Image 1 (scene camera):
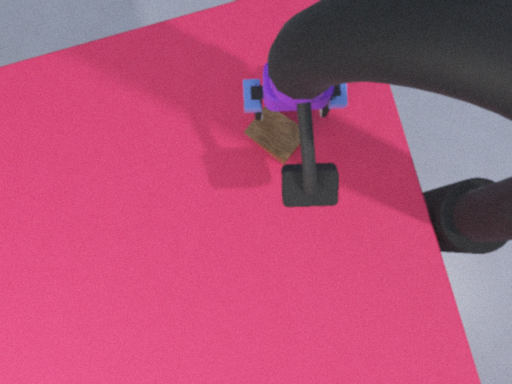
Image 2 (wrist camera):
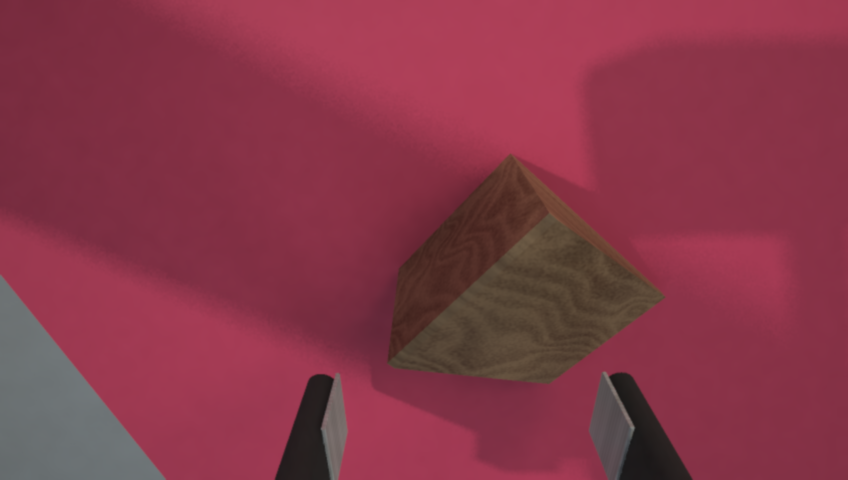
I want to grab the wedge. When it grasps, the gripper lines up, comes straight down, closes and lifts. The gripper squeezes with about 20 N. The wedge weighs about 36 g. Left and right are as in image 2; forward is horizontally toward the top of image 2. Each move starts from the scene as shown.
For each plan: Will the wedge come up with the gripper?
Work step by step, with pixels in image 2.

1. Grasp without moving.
Open fingertips: [344, 403] and [594, 402]
Their height above the table: 2.2 cm
Way in: clear.
The fingers overlap it by 0.2 cm from their tips.
They meet a corner or a slope.
That's too steep for friction to hold.
Answer: No

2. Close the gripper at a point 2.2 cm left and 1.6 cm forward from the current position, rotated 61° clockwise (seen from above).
Open fingertips: [302, 253] and [448, 435]
Their height above the table: 2.2 cm
Way in: clear.
The fingers overlap it by 1.7 cm from their tips.
They meet a corner or a slope.
That's too steep for friction to hold.
Answer: No
